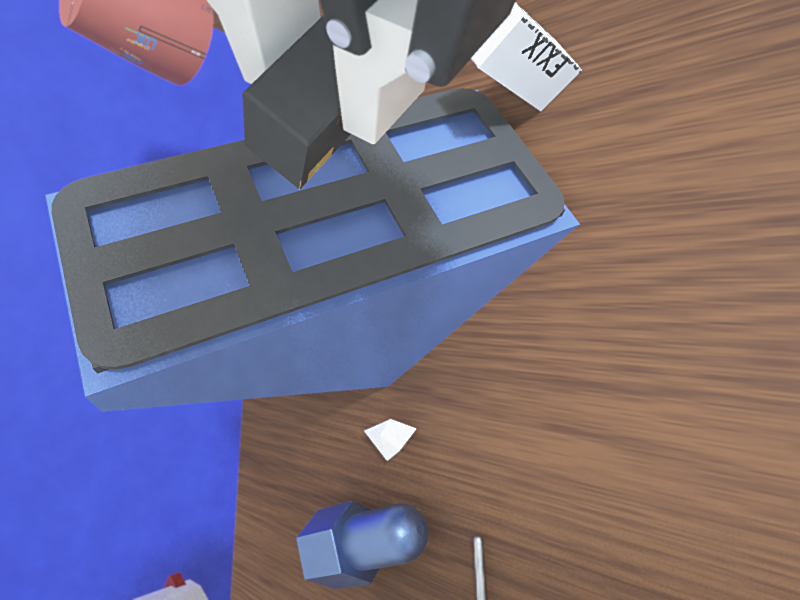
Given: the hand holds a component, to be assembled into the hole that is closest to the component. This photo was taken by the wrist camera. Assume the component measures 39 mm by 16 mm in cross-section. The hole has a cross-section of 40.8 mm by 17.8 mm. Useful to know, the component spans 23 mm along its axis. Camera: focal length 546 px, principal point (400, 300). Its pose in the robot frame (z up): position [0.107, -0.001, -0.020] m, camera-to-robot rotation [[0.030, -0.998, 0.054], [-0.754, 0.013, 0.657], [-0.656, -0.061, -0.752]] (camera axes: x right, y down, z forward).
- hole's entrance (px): (341, 233)
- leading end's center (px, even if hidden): (324, 113)
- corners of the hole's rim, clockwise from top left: (274, 231), (385, 198), (406, 235), (292, 272)
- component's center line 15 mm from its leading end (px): (332, 77)
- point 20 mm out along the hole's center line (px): (341, 193)
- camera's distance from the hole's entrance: 18.8 cm
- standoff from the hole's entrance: 58 mm
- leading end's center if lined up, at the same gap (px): (340, 91)
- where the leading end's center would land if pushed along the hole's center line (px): (329, 253)
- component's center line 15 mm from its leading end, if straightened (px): (323, 58)

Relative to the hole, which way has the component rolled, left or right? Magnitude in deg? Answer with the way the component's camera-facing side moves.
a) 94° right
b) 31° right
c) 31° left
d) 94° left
b

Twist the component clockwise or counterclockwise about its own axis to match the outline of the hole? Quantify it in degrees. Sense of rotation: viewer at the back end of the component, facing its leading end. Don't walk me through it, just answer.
clockwise, 31°

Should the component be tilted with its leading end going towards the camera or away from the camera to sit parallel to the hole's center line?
towards

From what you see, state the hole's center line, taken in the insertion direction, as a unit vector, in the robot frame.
[-0.47, 0.64, -0.61]

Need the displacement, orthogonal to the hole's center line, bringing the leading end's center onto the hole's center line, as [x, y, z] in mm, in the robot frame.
[7.5, 0.4, -5.3]

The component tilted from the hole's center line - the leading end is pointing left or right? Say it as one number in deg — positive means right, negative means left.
-8

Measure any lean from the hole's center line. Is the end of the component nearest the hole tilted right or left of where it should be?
left

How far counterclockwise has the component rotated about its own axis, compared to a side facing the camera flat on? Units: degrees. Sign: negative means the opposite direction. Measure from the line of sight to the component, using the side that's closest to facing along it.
-27

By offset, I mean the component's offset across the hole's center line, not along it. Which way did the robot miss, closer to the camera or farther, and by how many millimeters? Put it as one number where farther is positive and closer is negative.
-8 mm
